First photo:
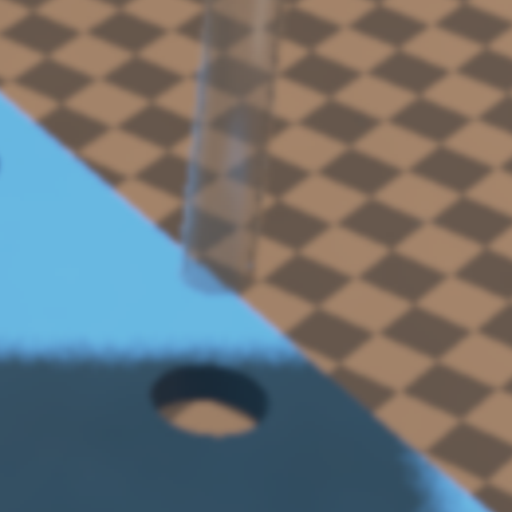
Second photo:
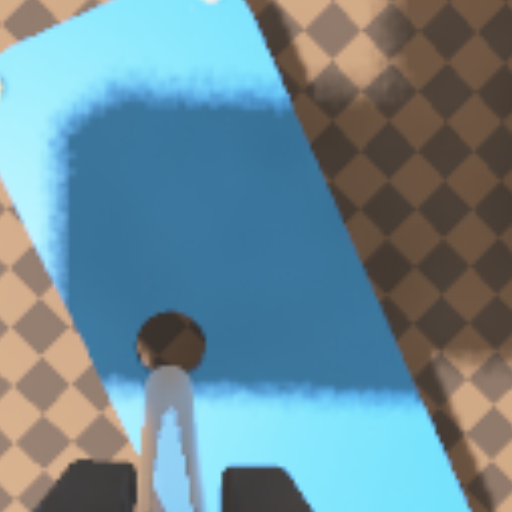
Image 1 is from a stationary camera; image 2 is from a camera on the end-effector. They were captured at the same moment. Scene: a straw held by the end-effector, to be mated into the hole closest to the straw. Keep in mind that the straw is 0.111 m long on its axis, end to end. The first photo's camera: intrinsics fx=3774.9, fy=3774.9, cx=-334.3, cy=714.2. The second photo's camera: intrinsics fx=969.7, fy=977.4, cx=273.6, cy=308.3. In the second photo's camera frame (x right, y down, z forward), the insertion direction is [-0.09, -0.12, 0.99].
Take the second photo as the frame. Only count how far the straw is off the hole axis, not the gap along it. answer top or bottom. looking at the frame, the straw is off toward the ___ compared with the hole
bottom

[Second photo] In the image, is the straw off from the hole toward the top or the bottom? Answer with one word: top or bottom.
bottom

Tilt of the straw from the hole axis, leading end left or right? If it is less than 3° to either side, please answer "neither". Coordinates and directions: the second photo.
neither

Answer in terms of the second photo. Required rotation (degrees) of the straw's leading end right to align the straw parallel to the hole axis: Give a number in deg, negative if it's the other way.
+1
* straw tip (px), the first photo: x=216, y=275
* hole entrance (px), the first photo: x=210, y=398
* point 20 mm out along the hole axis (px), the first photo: x=229, y=262
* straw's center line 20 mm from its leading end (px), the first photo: x=232, y=131
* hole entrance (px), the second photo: x=170, y=346
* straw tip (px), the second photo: x=168, y=388
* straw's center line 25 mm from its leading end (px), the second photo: x=169, y=422
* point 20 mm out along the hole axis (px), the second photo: x=169, y=363
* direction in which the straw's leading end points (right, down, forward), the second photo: [-0.11, -0.15, 0.98]
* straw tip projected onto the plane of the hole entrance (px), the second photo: x=169, y=374
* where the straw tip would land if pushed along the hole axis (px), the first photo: x=203, y=370

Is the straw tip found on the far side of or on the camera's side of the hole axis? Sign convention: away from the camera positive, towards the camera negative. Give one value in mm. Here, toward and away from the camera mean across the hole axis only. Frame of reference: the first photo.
+5.8
